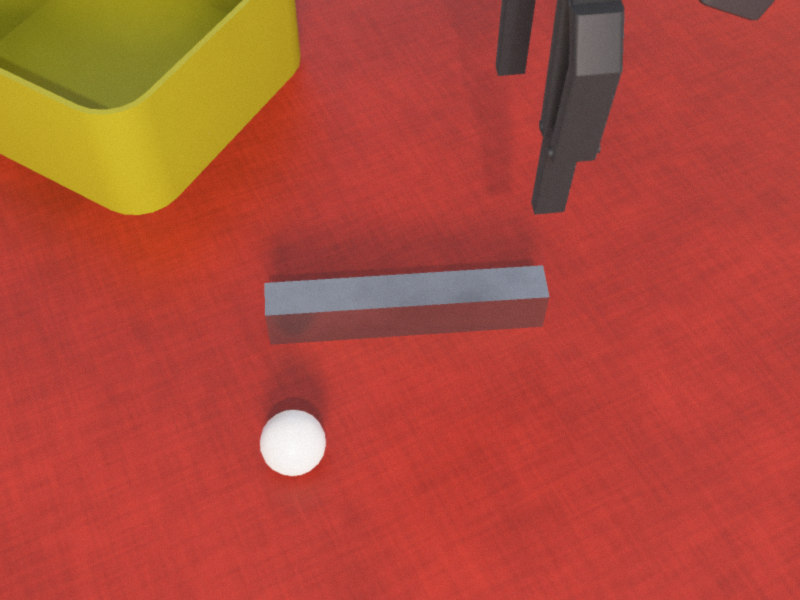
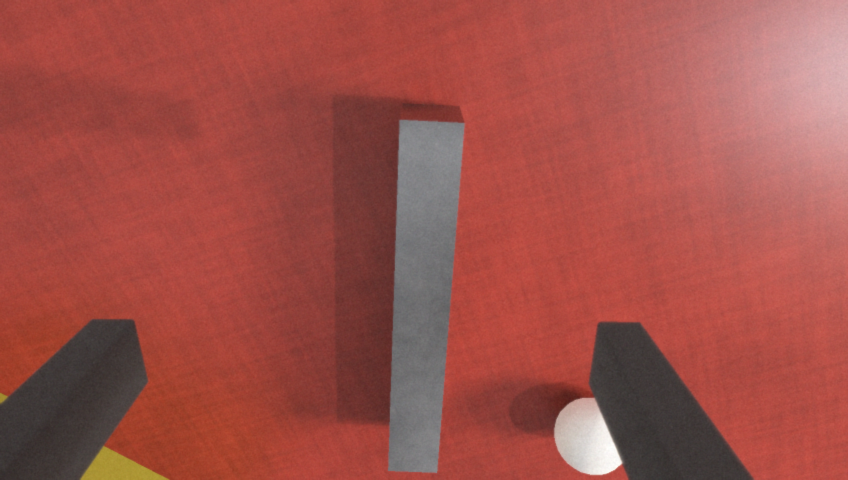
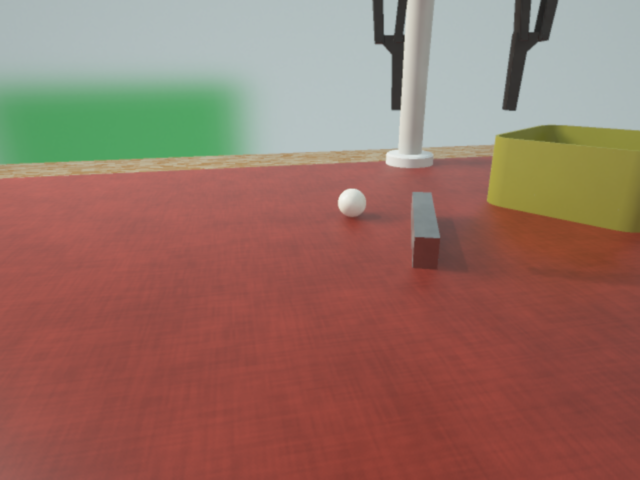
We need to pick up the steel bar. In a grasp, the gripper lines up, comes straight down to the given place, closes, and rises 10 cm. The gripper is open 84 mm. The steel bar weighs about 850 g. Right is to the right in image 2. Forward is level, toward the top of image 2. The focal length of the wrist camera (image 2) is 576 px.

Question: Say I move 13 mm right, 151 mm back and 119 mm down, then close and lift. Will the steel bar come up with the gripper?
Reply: No

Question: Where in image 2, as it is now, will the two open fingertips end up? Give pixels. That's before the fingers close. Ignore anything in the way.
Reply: [341, 469] and [515, 470]
